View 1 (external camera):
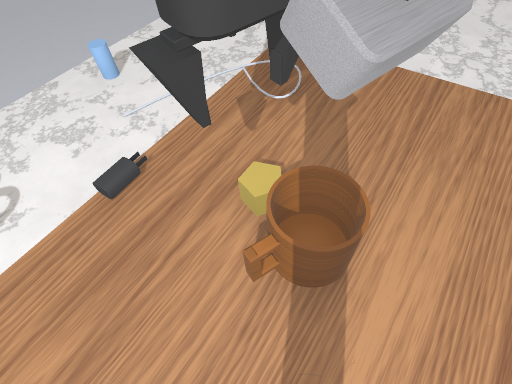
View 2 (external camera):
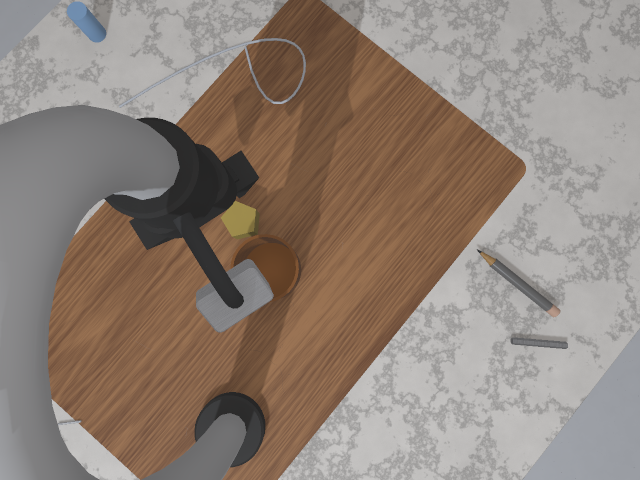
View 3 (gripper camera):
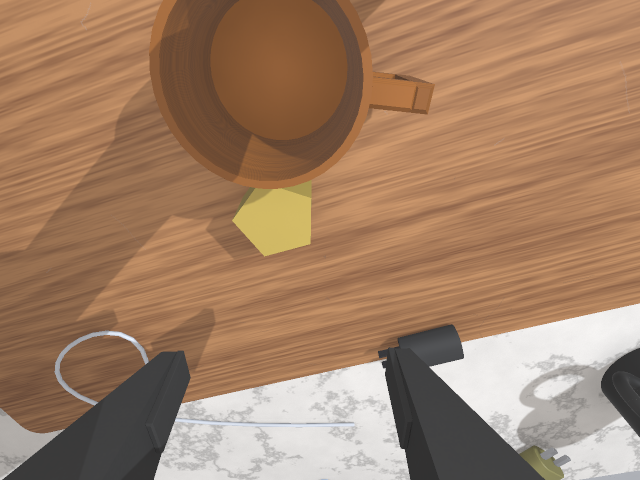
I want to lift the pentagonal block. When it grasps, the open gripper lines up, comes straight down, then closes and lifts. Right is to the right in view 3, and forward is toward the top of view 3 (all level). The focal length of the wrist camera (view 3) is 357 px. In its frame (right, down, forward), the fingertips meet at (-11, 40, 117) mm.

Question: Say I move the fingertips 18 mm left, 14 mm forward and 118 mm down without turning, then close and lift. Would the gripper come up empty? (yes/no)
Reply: no

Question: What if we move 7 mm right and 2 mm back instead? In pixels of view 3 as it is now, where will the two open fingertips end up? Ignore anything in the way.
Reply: (210, 366) and (406, 363)

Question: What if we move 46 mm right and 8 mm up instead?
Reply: (327, 381) and (536, 378)
